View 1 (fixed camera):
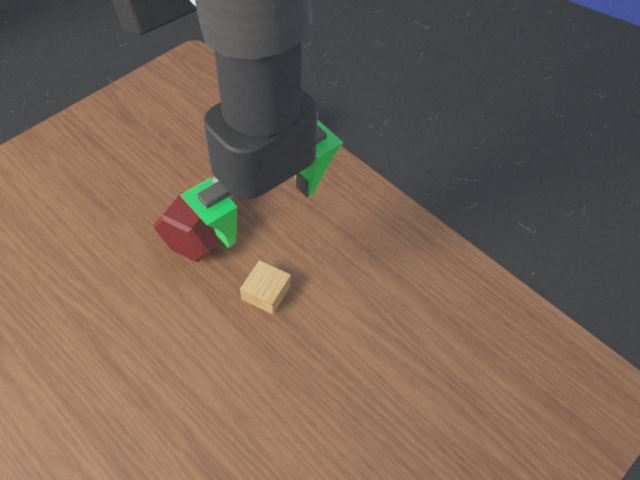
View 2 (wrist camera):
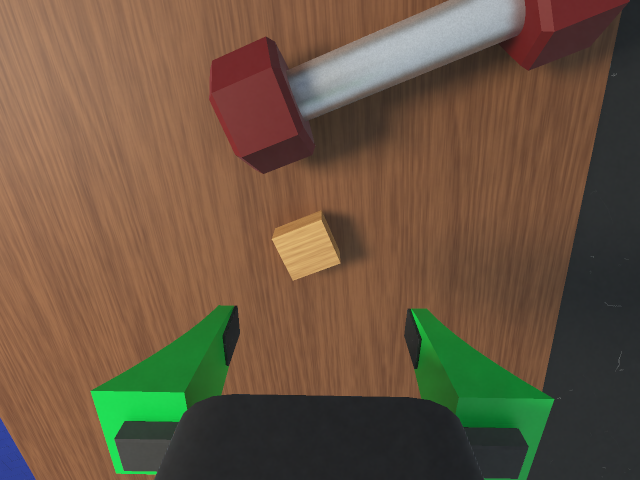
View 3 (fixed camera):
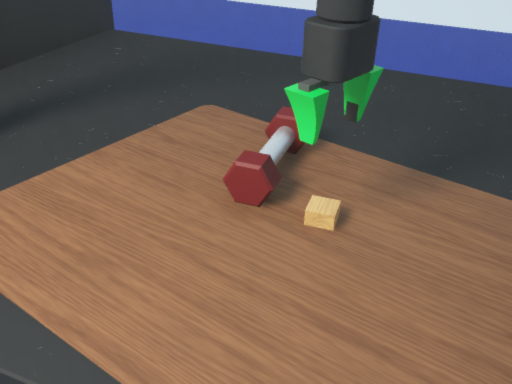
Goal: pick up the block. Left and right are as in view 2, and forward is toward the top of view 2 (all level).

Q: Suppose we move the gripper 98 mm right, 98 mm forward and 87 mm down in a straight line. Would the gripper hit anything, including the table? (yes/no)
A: yes
